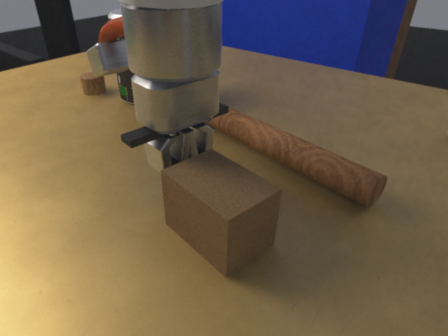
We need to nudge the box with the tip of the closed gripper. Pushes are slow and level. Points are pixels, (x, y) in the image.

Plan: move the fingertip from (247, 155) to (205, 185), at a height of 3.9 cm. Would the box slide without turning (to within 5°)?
No
